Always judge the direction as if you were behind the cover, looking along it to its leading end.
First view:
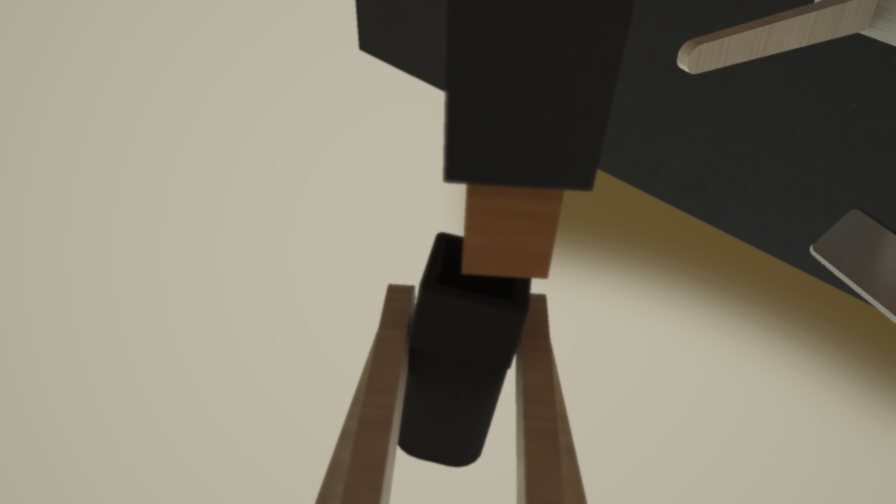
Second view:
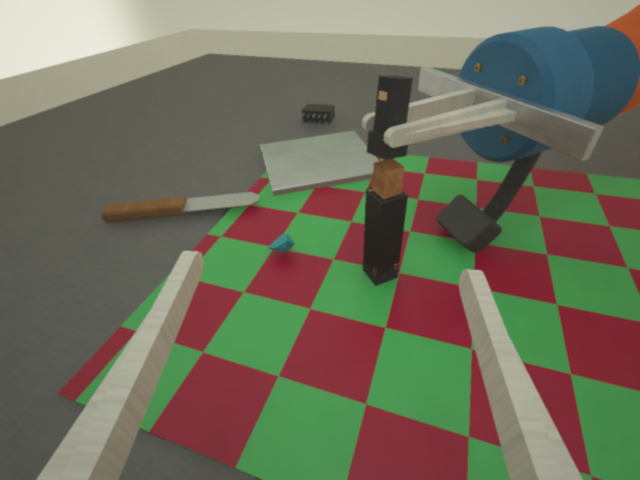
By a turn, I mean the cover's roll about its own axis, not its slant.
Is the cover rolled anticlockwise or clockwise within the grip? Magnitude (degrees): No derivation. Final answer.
anticlockwise, 6°
